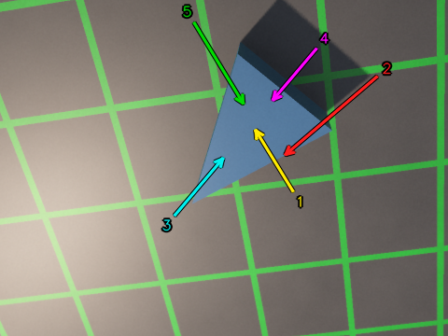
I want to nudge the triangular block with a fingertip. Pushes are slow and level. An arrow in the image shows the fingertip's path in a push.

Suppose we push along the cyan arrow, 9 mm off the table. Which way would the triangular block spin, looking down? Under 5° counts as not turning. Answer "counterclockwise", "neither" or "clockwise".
neither
